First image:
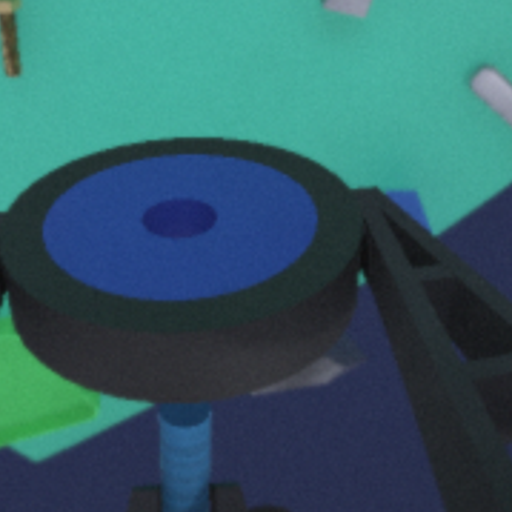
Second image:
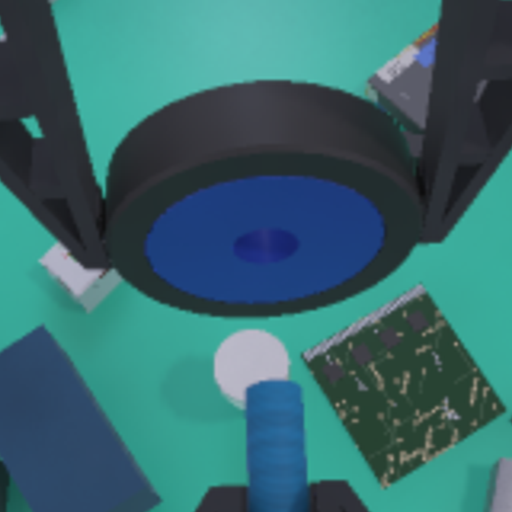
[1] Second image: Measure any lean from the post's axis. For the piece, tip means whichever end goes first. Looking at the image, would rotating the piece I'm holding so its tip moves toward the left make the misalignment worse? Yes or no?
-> No
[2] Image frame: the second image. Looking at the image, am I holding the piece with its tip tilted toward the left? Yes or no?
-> No
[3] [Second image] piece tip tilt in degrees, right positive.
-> 1.8
